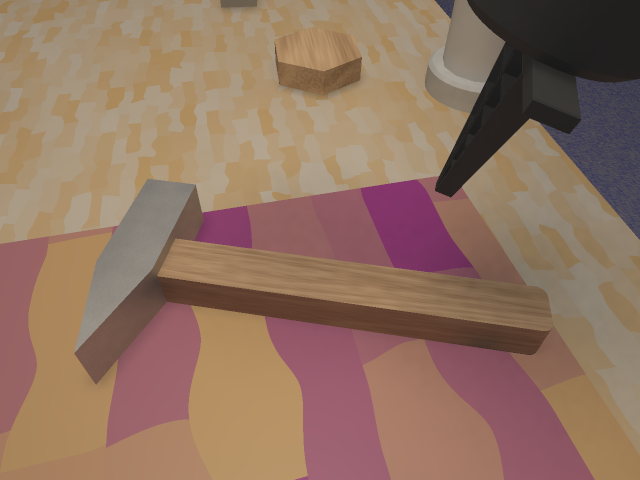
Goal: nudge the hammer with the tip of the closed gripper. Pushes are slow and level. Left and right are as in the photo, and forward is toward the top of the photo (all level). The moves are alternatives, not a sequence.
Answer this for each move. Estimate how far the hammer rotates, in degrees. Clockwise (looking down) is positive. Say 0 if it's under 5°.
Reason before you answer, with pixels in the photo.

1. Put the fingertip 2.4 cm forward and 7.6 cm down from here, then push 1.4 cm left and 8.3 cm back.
Center of mass: (166, 260)
Path: (412, 256) to (406, 381)
Looking along the push, its line passes 14.2 cm left of the center of mass.
Pushing on the left turns it clockwise.
Answer: 24

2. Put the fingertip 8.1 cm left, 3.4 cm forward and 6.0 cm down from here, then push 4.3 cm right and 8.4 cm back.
Center of mass: (166, 260)
Path: (281, 225) to (359, 348)
Looking along the push, its line passes 6.9 cm left of the center of mass.
Pushing on the left turns it clockwise.
Answer: 24

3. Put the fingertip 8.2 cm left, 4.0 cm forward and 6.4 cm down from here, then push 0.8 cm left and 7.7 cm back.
Center of mass: (166, 260)
Path: (280, 222) to (255, 328)
Looking along the push, its line passes 6.0 cm left of the center of mass.
Pushing on the left turns it clockwise.
Answer: 35

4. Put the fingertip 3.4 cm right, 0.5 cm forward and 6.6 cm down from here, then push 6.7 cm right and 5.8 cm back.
Center of mass: (166, 260)
Path: (479, 270) to (637, 362)
Looking along the push, its line passes 11.5 cm left of the center of mass.
The fingertip meets that side 58° from head-on, so it slides along it, and the force ends up near the center of mass.
Answer: 0
